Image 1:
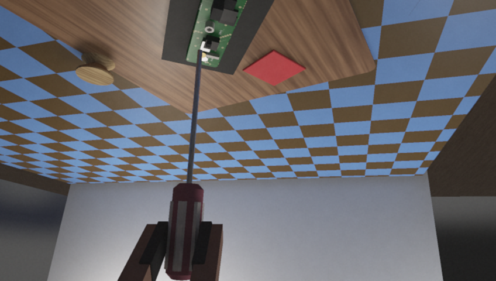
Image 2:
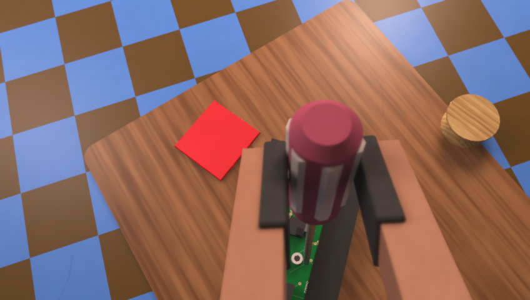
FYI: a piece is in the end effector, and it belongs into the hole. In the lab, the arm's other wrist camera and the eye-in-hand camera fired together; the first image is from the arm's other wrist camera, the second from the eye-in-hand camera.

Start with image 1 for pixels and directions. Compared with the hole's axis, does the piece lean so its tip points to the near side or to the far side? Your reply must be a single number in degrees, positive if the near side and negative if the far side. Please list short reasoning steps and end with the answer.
If it were straight, the piece would be seen about 55° from end-on
It's seen about 63° from end-on
Its rear end leans 63 - 55 = 8° to the far side, so its tip points to the near side
Answer: 8
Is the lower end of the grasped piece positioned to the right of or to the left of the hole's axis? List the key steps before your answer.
Tip at (200, 50), hole at (209, 29)
Gap along the axis ≈ 18.8 mm
Pushed straight in, it lands at (203, 25)
Its miss has a component of 6.7 px left
Scale that way ≈ 1.58 px/mm
Offset = 6.7 / 1.58 = 4.2 mm
Answer: Left
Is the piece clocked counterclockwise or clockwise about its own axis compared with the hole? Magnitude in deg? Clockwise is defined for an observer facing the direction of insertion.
Unclear from this view: somewhere between 15° clockwise and 24° counterclockwise. A closer look or another angle would help.
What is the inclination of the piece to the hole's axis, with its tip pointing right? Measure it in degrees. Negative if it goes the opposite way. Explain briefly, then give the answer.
Tip at (200, 50)
50 mm back along its center line: (193, 128)
If it were straight, that would be at (191, 124)
The difference has a component of 2.8 px right
At about 1.77 px/mm, that's 2.8 / 1.77 = 1.6 mm
Its rear end leans asin(1.6 / 50) = 2° that way, so its tip points left
Answer: -2
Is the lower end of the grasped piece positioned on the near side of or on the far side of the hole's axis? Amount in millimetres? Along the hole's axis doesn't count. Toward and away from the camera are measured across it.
Near side, 3.1 mm
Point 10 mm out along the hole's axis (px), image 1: (207, 42)
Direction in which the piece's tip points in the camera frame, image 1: [0.04, -0.98, 0.22]
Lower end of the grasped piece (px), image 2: (305, 262)
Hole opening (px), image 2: (297, 258)
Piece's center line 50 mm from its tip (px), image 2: (310, 232)
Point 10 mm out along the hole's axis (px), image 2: (297, 256)
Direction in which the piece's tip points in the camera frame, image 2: [0.05, 0.46, 0.88]
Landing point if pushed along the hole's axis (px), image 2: (304, 265)
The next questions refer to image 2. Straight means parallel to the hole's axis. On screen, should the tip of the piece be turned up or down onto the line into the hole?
up
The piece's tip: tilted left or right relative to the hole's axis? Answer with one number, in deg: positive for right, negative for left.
1
